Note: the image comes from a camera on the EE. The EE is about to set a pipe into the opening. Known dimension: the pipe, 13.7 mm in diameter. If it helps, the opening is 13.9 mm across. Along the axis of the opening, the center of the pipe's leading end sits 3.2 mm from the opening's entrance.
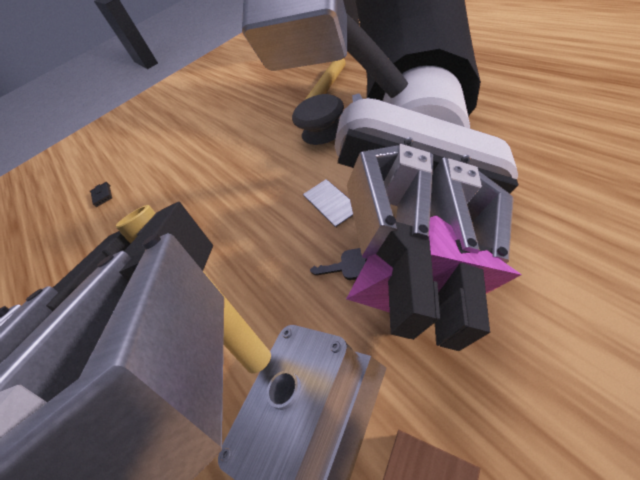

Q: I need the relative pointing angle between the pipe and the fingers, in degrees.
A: 90

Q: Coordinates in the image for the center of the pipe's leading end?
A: (258, 360)

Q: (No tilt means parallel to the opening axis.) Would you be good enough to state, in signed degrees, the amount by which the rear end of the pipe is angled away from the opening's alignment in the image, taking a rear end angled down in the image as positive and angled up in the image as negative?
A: -10°

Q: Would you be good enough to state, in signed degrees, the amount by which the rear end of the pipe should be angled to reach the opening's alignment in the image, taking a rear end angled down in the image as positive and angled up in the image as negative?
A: +10°

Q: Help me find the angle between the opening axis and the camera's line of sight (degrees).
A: 39

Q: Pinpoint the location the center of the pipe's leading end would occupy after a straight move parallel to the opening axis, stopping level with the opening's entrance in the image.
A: (262, 363)

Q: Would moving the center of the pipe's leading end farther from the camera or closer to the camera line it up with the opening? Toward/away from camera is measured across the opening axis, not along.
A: closer

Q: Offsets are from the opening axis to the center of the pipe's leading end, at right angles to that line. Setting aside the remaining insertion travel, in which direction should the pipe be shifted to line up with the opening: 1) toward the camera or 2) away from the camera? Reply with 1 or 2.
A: 1

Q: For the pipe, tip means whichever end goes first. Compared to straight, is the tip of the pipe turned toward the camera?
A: Yes

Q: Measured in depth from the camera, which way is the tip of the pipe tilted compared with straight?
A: Toward the camera

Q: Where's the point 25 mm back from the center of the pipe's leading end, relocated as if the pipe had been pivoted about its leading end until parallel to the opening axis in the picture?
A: (226, 337)

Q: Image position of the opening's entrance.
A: (281, 388)

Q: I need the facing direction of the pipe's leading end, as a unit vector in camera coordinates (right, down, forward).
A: [0.44, 0.77, 0.47]

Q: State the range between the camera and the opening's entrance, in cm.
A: 16.9 cm

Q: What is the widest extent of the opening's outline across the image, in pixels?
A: 33

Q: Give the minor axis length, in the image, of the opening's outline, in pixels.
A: 24
